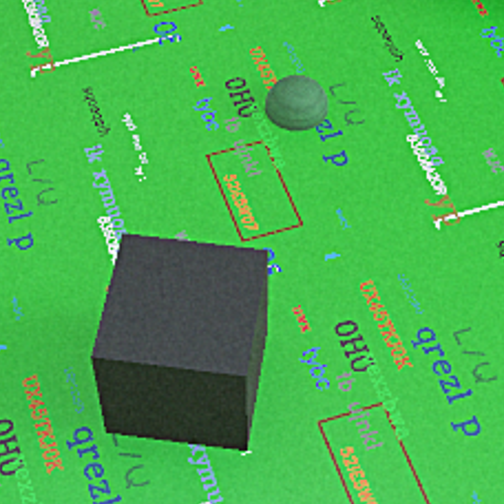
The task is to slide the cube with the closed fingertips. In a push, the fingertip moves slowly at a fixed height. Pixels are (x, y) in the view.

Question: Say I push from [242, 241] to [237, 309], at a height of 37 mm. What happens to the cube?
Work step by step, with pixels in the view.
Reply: In the view, it goes mostly down.
The center of mass is at [185, 343]. Projected to the push's height, it's at [184, 333].
The push's line passes right of the center of mass.
Pushing down, right of the center of mass, turns it clockwise.
Answer: It slides, and turns clockwise by about 15° (seen from above).
